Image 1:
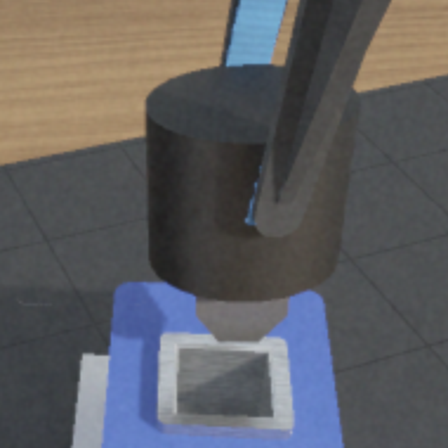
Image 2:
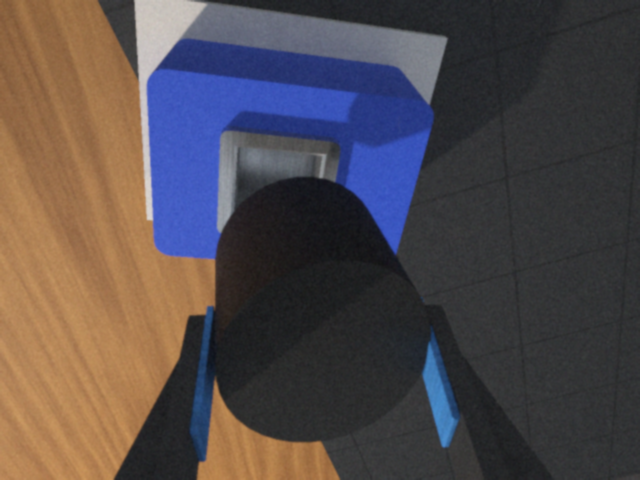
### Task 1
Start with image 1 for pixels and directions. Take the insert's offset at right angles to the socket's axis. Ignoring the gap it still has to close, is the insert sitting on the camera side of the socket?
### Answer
No
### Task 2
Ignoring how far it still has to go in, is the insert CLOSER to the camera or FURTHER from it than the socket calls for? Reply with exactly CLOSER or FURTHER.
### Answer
FURTHER
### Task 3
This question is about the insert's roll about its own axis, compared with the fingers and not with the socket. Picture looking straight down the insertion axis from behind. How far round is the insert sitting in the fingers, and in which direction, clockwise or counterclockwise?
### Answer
9.1° clockwise
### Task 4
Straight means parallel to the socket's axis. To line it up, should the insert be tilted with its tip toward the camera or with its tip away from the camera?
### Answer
Tilt it 5.2° with its tip away from the camera.
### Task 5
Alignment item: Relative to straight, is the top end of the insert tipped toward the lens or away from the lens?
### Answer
The top end is tipped 5.2° away from the lens.
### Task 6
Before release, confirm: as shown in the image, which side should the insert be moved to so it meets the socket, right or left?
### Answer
Left
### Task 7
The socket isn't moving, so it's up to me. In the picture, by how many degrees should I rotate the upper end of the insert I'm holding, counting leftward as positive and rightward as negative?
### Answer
-4.6°
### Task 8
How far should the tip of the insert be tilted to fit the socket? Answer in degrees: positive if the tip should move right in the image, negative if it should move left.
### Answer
-4.6°
